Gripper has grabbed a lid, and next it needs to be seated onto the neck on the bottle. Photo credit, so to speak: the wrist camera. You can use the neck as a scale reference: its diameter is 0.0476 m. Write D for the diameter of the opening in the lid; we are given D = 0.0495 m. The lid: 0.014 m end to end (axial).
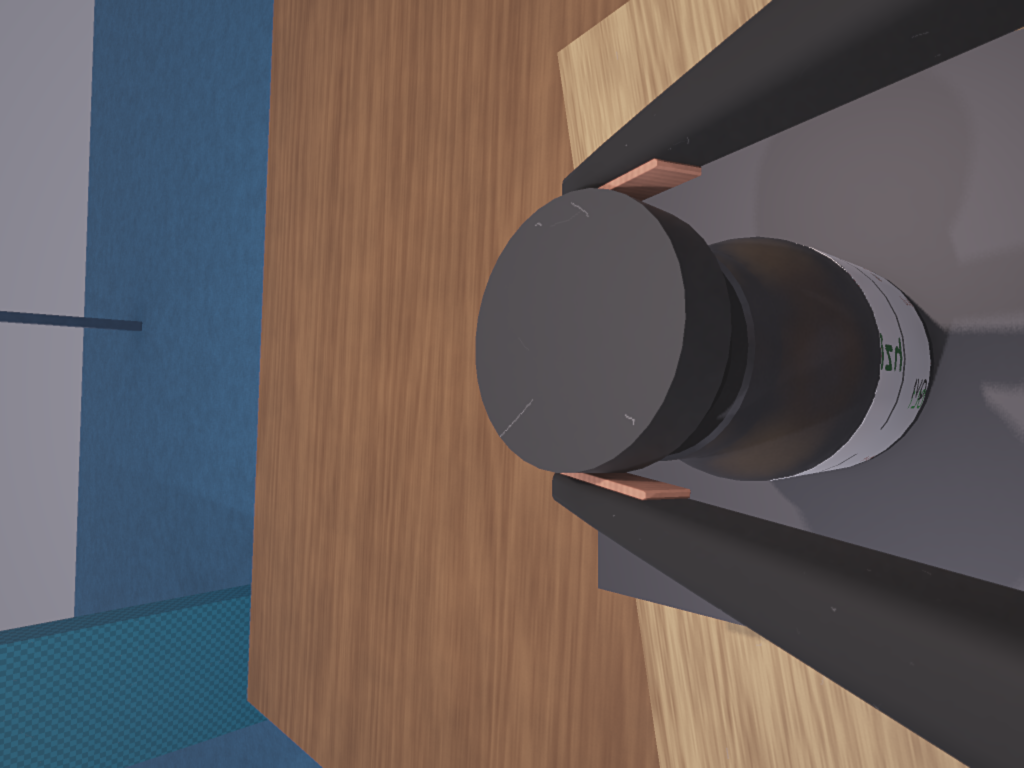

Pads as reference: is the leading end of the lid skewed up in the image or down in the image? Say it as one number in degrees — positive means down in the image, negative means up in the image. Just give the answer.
4
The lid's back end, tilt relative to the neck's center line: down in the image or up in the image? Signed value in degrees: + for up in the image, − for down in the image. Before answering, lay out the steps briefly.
Leading end at [612, 340]
10 mm back along its center line: [579, 333]
If it were straight, that would be at [580, 336]
The difference has a component of 3.2 px up in the image
At about 5.15 px/mm, that's 3.2 / 5.15 = 0.6 mm
Its back end leans asin(0.6 / 10) = 3° that way, so its leading end points down in the image
Final answer: 3
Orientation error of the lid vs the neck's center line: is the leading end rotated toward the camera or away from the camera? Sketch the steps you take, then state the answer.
If it were straight, the lid would be seen about 38° from end-on
It's seen about 41° from end-on
Its back end leans 41 - 38 = 3° away from the camera, so its leading end points toward the camera
Final answer: Toward
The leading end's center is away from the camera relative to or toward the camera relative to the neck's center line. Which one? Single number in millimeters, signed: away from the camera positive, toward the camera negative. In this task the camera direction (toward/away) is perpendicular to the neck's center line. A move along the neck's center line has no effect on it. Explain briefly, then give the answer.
Leading end at [612, 340], neck at [647, 350]
Gap along the axis ≈ 11.2 mm
Pushed straight on, it lands at [644, 343]
Its miss has a component of 4.4 px away from the camera
Scale that way ≈ 3.88 px/mm
Offset = 4.4 / 3.88 = 1.1 mm
Final answer: 1.1
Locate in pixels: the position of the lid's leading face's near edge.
[730, 350]
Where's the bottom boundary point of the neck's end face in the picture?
[635, 454]
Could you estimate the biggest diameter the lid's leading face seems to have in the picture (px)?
268 px
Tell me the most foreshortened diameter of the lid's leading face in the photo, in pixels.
204 px
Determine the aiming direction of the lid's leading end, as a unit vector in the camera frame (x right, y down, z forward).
[0.75, 0.09, 0.66]
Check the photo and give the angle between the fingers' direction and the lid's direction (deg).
70 degrees
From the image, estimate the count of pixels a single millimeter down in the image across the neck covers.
4.7
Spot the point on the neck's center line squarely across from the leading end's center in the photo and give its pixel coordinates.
[616, 347]
